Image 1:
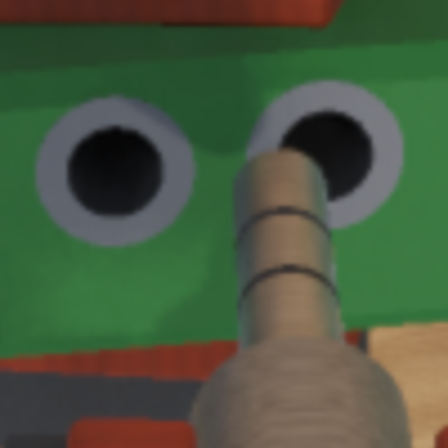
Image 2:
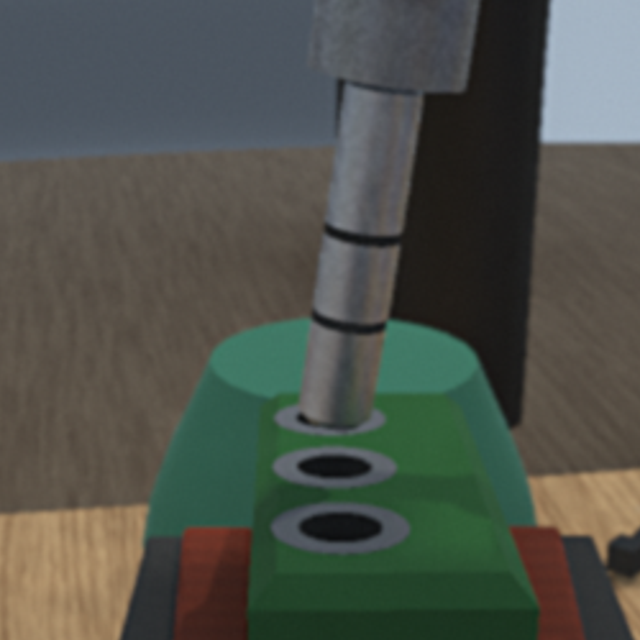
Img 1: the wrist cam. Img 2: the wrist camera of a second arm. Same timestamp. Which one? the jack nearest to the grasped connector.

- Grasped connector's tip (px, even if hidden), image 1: [278, 184]
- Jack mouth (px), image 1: [325, 156]
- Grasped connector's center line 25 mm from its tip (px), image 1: [295, 382]
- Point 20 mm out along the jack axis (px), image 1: [366, 263]
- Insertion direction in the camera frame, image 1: [-0.05, -0.39, 0.92]
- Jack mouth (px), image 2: [334, 466]
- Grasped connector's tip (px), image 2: [333, 421]
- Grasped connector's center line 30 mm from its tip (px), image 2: [386, 76]
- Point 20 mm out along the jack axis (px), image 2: [336, 247]
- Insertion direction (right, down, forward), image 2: [0.00, 0.95, 0.32]
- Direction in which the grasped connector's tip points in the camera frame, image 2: [-0.13, 0.91, 0.39]
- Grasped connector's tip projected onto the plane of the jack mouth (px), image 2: [332, 481]
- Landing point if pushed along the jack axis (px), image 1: [269, 156]
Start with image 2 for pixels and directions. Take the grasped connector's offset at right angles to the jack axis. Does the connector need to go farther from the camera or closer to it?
Farther from the camera, by 4.0 mm.
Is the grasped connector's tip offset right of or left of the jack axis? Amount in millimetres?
Left, 0.2 mm
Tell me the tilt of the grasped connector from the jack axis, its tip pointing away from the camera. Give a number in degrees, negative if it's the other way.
4
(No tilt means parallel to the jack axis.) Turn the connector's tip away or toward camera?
toward
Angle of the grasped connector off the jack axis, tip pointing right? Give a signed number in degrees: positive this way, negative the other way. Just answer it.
-8
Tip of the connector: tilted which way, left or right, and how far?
8° to the left
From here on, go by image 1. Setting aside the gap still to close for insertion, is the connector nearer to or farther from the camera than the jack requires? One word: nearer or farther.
nearer
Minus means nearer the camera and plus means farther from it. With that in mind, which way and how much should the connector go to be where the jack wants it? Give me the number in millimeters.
+1.4 mm
